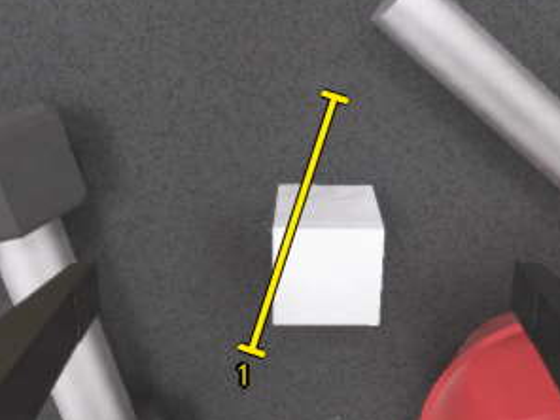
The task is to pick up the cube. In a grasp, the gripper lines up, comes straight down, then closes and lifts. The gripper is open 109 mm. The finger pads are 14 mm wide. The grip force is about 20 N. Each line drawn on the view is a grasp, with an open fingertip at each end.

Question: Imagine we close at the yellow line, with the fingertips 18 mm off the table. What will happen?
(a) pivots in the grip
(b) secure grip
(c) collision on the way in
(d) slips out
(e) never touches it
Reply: b
